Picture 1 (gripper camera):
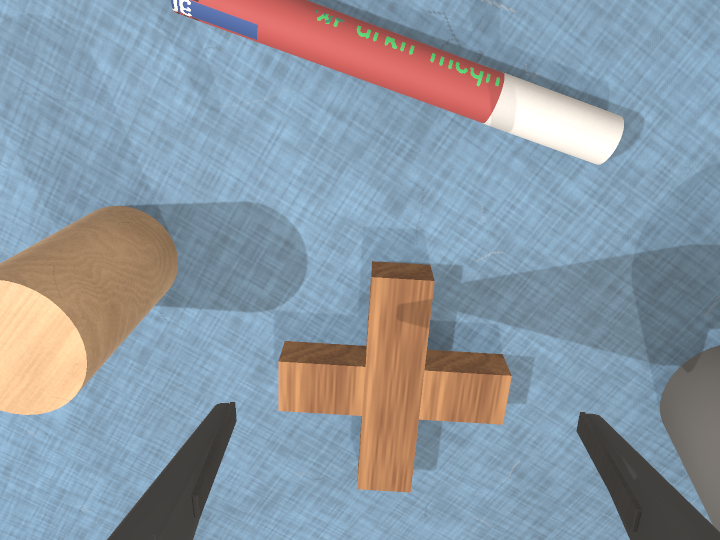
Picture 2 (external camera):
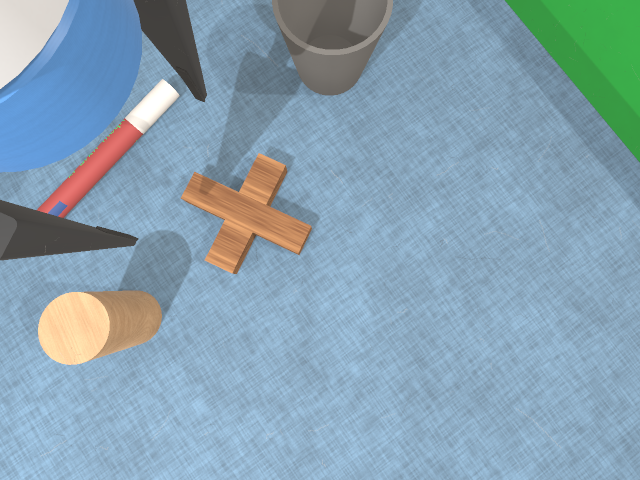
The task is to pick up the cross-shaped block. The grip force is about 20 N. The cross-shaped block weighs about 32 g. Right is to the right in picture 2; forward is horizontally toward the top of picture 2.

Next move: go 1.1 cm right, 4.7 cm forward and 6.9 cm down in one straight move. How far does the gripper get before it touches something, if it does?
About 7.5 cm
